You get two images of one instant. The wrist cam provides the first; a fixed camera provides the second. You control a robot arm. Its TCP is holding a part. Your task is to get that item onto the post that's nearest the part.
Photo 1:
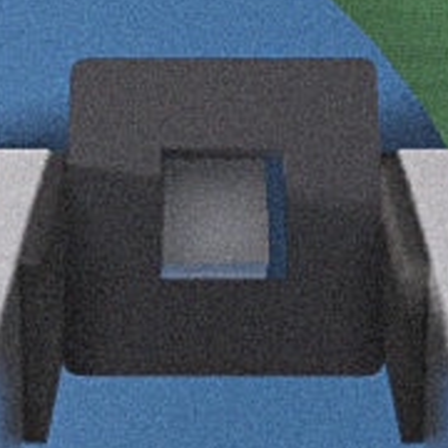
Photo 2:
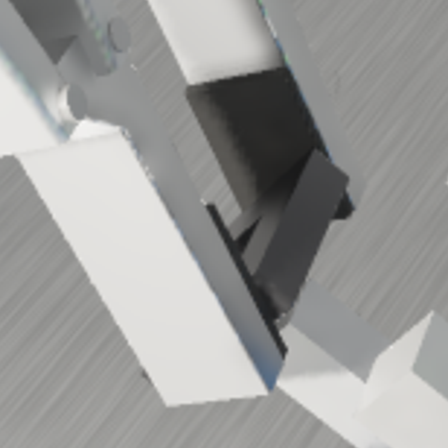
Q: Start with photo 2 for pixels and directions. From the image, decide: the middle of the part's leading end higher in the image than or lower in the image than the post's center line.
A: higher

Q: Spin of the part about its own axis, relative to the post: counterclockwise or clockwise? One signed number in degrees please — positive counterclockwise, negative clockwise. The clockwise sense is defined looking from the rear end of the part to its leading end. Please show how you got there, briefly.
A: Across its leading end, its midline runs from (208, 340) to (324, 238)
Matched to the post, that would run from (207, 342) to (325, 236)
So it's rolled about 2° clockwise
Answer: -2

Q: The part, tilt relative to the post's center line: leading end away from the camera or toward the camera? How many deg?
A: 1 degree away
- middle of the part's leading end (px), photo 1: (224, 219)
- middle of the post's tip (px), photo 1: (213, 209)
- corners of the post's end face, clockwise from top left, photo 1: (159, 158), (264, 154), (269, 261), (161, 265)
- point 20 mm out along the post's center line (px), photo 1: (212, 183)
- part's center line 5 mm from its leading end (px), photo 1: (223, 214)
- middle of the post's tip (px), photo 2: (278, 318)
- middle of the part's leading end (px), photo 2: (264, 291)
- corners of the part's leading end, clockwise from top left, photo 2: (238, 276), (353, 174), (293, 307), (175, 407)
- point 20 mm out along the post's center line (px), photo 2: (176, 238)
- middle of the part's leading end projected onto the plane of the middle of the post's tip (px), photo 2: (286, 308)
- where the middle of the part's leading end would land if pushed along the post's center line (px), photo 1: (224, 224)
